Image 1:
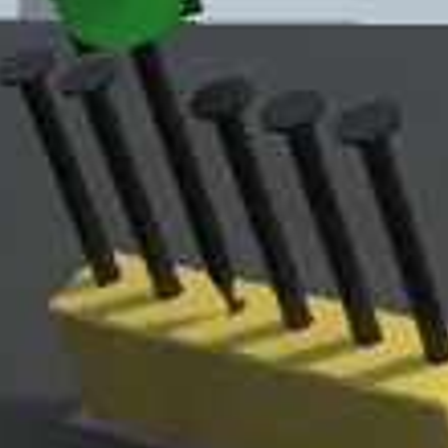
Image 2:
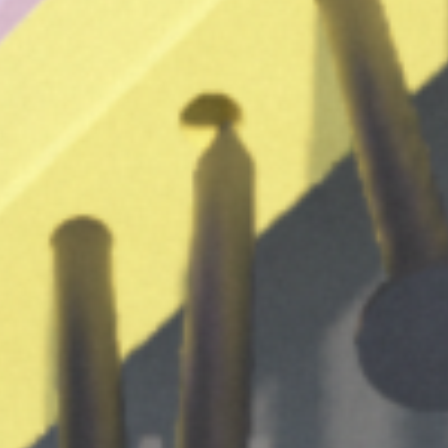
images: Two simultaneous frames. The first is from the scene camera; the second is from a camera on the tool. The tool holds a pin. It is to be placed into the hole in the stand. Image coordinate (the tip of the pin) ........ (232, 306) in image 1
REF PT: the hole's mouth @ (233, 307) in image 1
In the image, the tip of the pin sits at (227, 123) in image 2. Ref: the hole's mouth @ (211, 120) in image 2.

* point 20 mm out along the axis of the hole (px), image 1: (201, 218)
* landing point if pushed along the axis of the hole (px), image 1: (234, 310)
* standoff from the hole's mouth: 1 mm

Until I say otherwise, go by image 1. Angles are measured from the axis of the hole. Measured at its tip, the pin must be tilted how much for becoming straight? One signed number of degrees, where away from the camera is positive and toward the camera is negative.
+6°
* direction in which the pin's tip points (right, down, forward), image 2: [0.01, -0.46, 0.89]
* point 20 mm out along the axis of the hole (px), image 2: (232, 252)
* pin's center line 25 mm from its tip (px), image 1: (192, 188)
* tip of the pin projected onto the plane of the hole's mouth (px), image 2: (226, 118)

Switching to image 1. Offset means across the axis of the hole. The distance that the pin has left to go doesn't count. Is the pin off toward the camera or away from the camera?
toward the camera

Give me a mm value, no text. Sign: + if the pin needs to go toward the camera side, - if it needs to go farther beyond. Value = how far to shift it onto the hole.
-1
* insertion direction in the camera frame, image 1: [0.30, 0.80, 0.51]

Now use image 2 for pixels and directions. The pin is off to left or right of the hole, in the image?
Right

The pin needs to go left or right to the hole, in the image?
Left
